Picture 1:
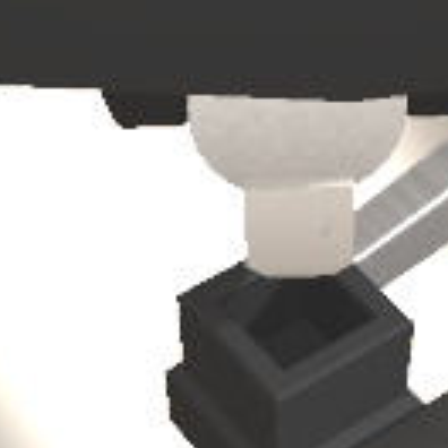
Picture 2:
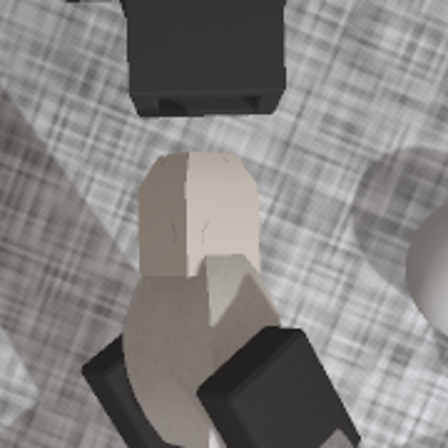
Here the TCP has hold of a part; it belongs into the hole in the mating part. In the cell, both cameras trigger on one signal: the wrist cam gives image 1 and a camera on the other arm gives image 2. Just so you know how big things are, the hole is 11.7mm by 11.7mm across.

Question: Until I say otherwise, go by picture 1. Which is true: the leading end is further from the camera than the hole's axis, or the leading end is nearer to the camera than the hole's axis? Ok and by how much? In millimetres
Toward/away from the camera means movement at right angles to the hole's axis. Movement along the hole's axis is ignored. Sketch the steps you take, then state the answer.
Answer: Picture 1: leading end at (299, 252), hole at (294, 306)
Picture 2: leading end at (196, 154), hole at (206, 105)
Let g be the gap along the axis, d the offset away from picture 1's camera, and s the offset to the right in picture 1
s ≈ 0.3 mm
In picture 1 it looks 5.4 mm out along the axis: 0.66 g + 0.75 d = 5.4
In picture 2 it looks 5.7 mm out along the axis: 0.99 g - 0.1 d - 0.12 s = 5.7
Solving: g = 6.0 mm, d = 1.9 mm
Answer: 1.9 mm further

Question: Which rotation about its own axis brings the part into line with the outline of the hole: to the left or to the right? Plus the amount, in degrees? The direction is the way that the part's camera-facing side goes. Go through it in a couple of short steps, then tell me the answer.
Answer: Across its leading end, its midline runs from (267, 253) to (330, 251)
Matched to the hole, that would run from (273, 266) to (324, 237)
So it's rolled about 35° to the left
Answer: 35 degrees right
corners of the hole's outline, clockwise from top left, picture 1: (216, 297), (306, 248), (374, 315), (282, 368)
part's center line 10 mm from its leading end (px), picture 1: (297, 180)
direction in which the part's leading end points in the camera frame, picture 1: [0.05, 0.56, 0.82]
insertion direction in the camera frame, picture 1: [0.03, 0.58, 0.82]
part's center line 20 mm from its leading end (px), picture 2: (200, 323)
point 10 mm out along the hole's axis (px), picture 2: (209, 189)
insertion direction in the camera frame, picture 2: [-0.03, -1.00, 0.02]
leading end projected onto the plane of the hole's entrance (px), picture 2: (195, 104)
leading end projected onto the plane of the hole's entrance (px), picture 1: (298, 291)
